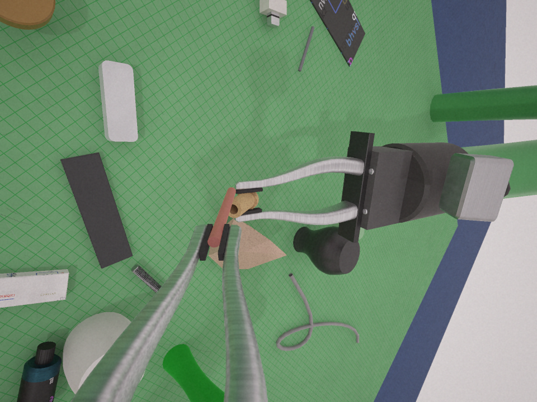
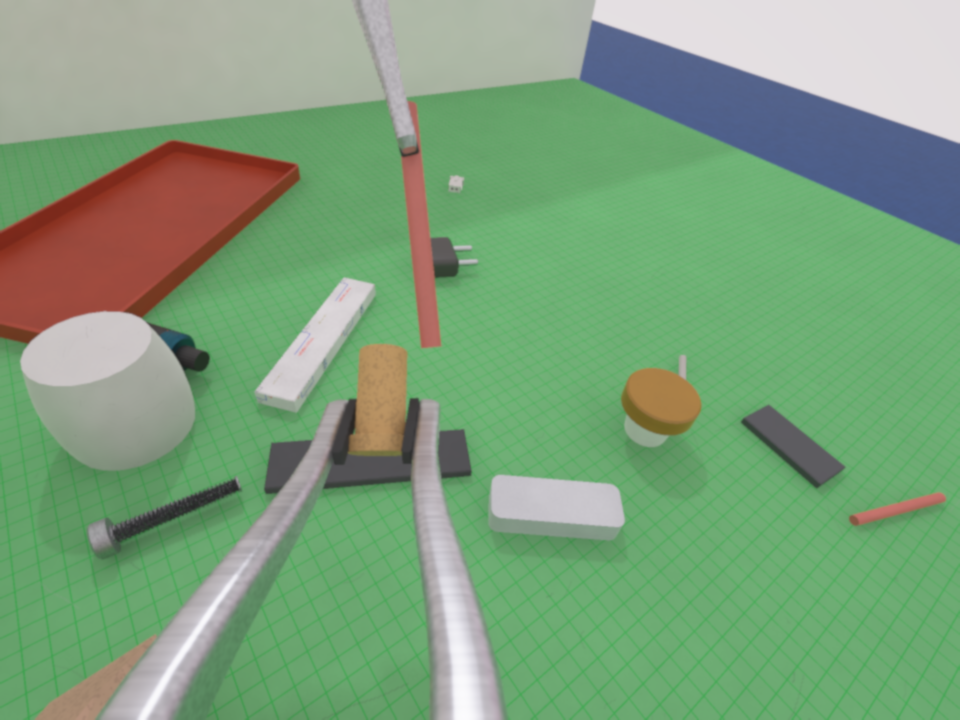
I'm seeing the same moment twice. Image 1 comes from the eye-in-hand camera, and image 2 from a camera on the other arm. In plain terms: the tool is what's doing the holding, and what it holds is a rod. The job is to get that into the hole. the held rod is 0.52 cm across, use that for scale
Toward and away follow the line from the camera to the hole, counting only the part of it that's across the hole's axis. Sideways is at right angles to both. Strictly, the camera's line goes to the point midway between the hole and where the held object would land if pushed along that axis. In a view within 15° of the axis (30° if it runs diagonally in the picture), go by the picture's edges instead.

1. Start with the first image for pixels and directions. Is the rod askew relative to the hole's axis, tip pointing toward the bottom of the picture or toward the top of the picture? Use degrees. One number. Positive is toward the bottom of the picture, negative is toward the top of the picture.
-15
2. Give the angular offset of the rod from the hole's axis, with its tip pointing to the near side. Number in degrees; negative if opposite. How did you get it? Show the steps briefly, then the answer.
Tip at (231, 191)
50 mm back along its center line: (217, 230)
If it were straight, that would be at (182, 218)
The difference has a component of 18.7 px to the near side
At about 1.82 px/mm, that's 18.7 / 1.82 = 10.3 mm
Its tail end leans asin(10.3 / 50) = 12° that way, so its tip points to the far side
Answer: -12
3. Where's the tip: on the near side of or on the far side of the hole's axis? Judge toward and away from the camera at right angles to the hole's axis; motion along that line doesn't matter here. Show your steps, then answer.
The first image: tip at (231, 191), hole at (233, 209)
The second image: tip at (431, 347), hole at (383, 350)
Let g be the gap along the axis, d the offset away from the first image's camera, and s the offset downward in the first image
s ≈ -10.0 mm
In the first image it looks -5.5 mm out along the axis: 0.52 g + 0.85 d + 0.05 s = -5.5
In the second image it looks 1.3 mm out along the axis: 0.96 g - 0.26 d + 0.12 s = 1.3
Solving: g = 0.9 mm, d = -6.4 mm
Answer: Near side
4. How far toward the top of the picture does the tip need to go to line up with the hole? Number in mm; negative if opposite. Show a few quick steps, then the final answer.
Tip at (231, 191), hole at (233, 209)
Gap along the axis ≈ 1.0 mm
Pushed straight in, it lands at (232, 190)
Its miss has a component of 16.2 px toward the top of the picture
Scale that way ≈ 1.63 px/mm
Offset = 16.2 / 1.63 = 9.9 mm
Answer: -9.9
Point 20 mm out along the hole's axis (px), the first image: (217, 220)
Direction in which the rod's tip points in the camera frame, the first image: [0.00, -0.39, 0.92]
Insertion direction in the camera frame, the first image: [0.32, -0.27, 0.91]
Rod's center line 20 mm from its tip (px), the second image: (423, 267)
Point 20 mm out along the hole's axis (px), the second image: (386, 277)
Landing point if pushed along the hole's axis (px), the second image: (431, 350)
